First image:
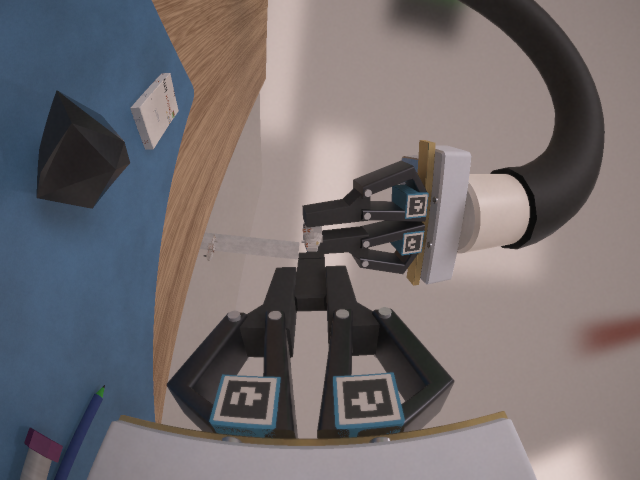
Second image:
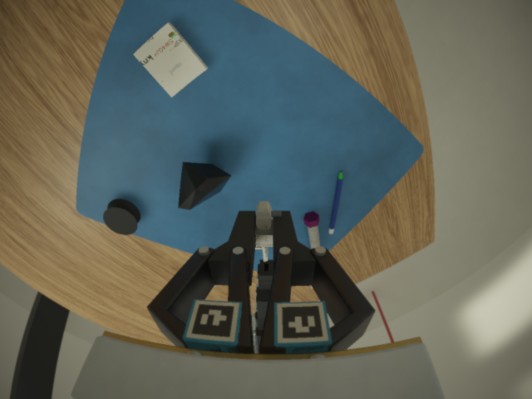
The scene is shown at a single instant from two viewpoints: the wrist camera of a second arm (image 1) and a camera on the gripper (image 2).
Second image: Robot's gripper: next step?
It's lined up and straight, so push it straight in.
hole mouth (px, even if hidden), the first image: (312, 259)
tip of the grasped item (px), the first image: (312, 249)
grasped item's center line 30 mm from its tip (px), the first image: (312, 228)
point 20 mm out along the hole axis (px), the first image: (312, 242)
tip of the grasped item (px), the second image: (265, 257)
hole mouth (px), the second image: (266, 267)
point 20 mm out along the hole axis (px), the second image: (265, 248)
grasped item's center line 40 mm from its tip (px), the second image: (263, 212)
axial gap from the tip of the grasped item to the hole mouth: 1.1 cm
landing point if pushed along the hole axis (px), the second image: (266, 267)
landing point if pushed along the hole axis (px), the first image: (311, 259)
